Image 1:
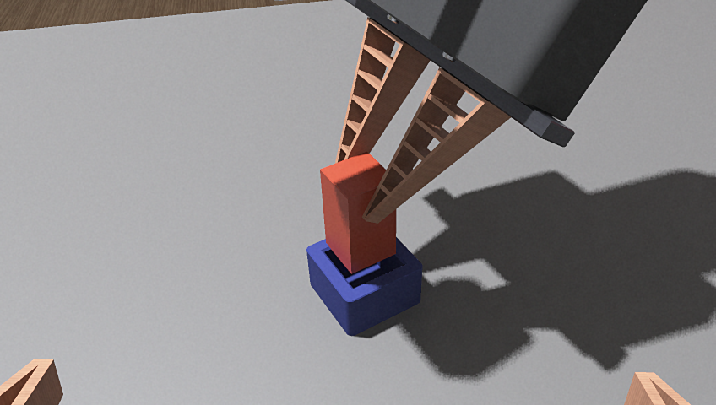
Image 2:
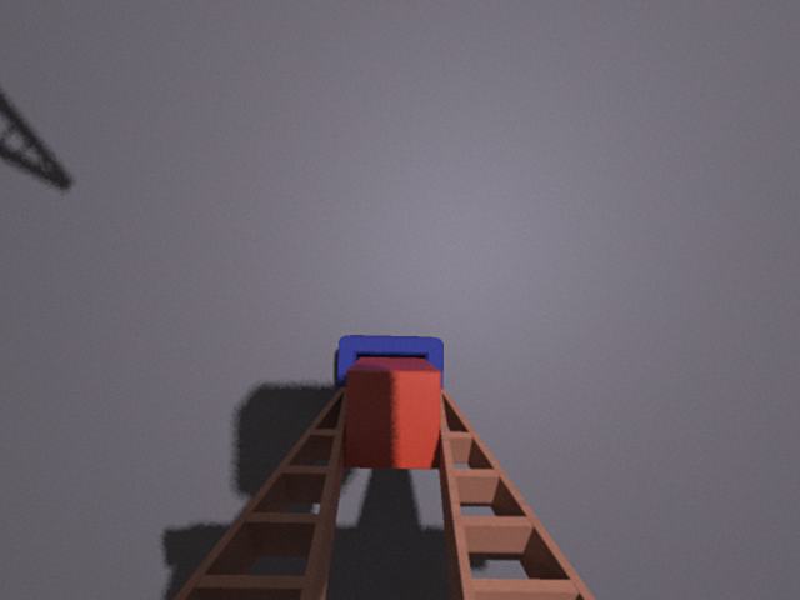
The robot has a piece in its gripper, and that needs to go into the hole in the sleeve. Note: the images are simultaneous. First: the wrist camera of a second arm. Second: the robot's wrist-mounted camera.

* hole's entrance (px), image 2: (390, 390)
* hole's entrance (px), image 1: (363, 256)
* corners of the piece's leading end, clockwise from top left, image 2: (362, 358), (423, 359), (422, 421), (360, 420)
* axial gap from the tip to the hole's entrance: 4.9 mm
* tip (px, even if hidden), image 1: (360, 248)

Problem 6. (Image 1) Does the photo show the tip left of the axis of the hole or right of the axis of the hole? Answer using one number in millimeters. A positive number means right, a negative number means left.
-1.2

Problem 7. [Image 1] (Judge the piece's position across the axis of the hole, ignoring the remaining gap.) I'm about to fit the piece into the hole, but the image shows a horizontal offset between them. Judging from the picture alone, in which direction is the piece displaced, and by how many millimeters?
Left, 1.2 mm.

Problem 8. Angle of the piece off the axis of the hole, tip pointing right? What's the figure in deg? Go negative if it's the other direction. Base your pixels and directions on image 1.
0.0
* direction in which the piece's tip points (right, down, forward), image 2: [-0.03, 0.09, 1.00]

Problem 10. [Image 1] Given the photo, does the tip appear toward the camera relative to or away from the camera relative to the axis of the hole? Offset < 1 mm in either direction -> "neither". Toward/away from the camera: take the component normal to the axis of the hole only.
neither

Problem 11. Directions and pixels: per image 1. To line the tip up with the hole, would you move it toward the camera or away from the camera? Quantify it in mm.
toward, 0.1 mm
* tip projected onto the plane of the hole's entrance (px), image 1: (360, 256)

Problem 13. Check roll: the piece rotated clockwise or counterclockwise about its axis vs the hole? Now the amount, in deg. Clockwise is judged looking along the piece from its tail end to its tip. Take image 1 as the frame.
0.0°

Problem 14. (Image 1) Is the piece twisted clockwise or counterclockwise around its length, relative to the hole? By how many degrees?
0.0°
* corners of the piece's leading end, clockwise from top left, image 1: (327, 243), (368, 225), (394, 254), (351, 273)

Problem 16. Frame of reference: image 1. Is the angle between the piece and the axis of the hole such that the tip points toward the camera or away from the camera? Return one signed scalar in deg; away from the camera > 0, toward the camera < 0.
0.0
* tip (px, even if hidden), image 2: (392, 389)
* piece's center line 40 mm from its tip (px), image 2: (393, 418)
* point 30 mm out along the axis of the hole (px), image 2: (390, 408)
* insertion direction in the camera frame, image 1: [0.03, 0.76, 0.65]
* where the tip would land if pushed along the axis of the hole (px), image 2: (392, 387)
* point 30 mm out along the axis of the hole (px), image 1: (361, 204)
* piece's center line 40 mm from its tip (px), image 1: (358, 175)

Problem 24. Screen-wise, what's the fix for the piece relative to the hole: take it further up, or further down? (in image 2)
Take it further down on the screen.
